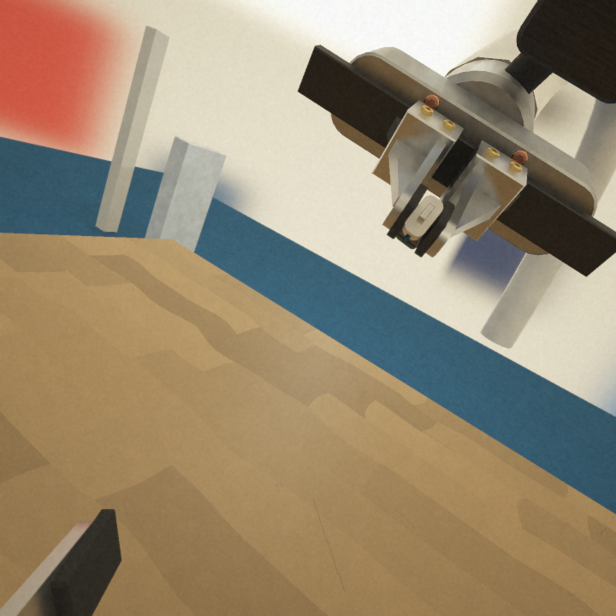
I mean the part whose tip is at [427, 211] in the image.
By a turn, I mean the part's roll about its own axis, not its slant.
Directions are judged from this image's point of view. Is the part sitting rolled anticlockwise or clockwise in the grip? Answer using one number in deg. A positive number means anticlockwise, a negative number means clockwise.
-4.1
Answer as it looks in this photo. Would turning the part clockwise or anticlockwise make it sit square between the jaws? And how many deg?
4.1° anticlockwise
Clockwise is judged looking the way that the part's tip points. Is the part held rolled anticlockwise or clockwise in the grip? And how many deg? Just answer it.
4.1° anticlockwise
